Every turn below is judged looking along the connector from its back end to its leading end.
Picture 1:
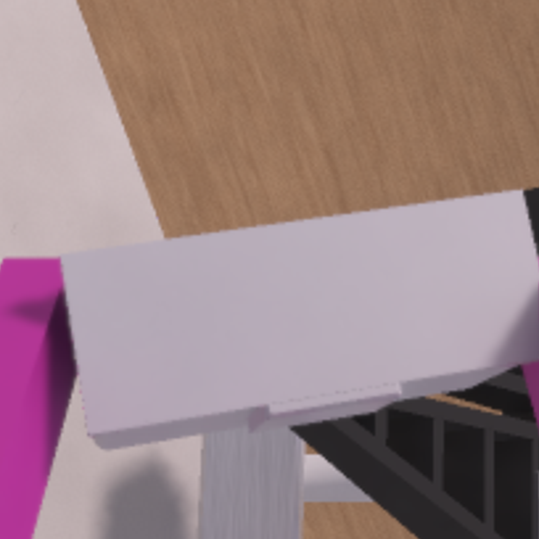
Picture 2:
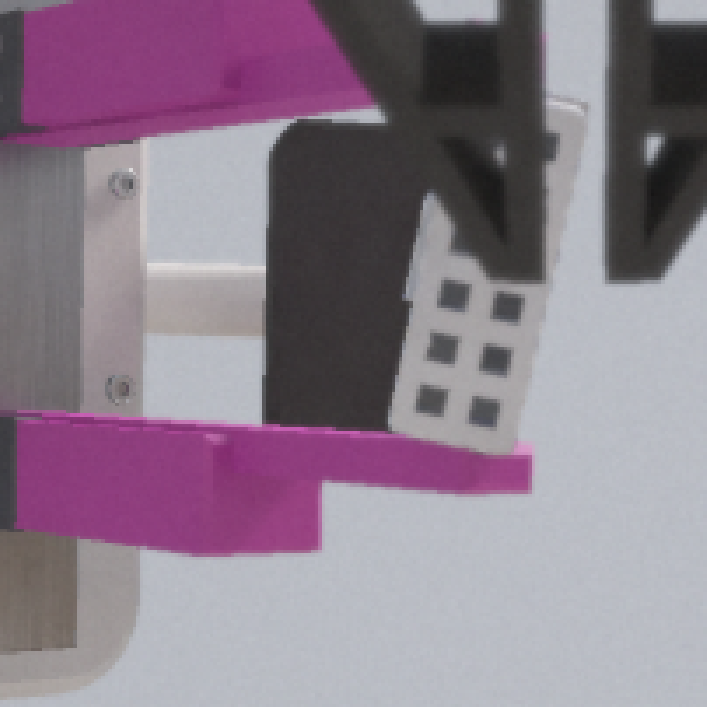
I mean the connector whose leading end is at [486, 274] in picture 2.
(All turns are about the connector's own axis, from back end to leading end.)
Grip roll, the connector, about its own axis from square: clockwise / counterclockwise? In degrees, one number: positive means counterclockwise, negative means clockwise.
10.8
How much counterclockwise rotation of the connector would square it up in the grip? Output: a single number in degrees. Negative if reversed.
-10.8
